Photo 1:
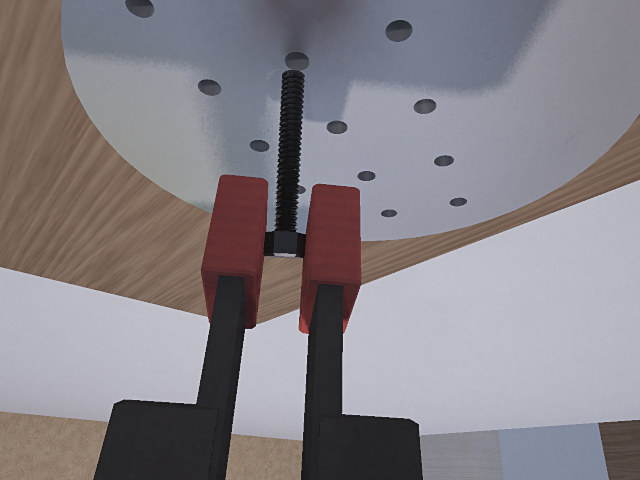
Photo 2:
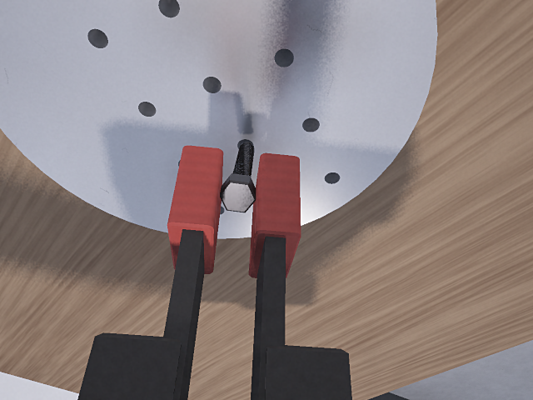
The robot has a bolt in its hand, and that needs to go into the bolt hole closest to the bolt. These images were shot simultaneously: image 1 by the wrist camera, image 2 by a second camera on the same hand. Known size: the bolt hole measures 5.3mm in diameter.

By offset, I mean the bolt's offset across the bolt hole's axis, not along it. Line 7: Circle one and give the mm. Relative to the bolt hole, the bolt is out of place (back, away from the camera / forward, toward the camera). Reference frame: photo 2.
Forward, toward the camera, 1 mm
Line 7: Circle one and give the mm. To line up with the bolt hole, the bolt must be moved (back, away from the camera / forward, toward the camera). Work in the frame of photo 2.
Back, away from the camera, 1 mm
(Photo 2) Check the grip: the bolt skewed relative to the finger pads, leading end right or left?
Right
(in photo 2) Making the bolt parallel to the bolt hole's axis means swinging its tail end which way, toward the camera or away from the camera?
Away
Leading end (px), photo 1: (293, 74)
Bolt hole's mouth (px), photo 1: (297, 61)
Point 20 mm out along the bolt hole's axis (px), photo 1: (291, 138)
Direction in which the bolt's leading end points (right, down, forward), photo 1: [0.04, -1.00, 0.09]
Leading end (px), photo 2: (246, 149)
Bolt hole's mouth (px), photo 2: (245, 145)
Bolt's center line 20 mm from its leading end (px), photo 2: (242, 170)
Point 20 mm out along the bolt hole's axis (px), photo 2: (241, 188)
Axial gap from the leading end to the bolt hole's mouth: 3 mm
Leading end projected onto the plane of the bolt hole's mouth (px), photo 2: (247, 143)
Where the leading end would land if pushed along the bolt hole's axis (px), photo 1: (294, 64)
